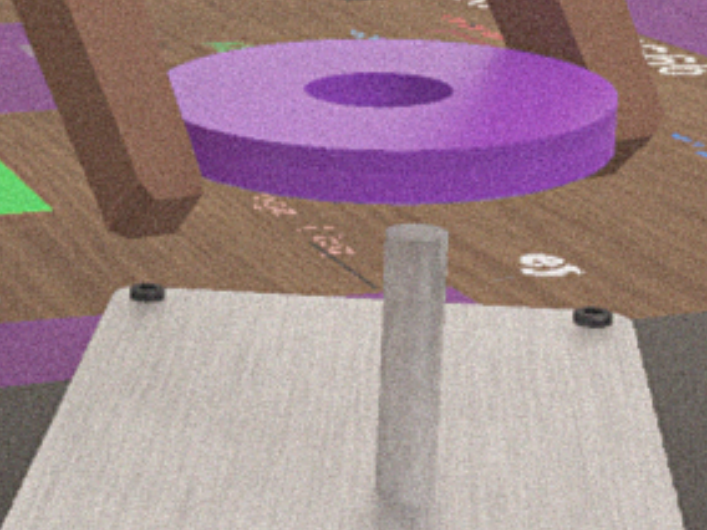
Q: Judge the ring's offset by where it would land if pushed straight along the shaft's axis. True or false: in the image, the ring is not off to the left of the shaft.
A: False

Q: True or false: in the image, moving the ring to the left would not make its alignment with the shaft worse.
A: False

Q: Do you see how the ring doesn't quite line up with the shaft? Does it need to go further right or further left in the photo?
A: It needs to go further right.

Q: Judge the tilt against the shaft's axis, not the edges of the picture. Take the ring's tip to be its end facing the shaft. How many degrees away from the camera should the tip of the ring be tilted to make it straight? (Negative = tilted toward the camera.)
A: -2°

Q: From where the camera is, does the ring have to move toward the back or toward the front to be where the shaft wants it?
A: back
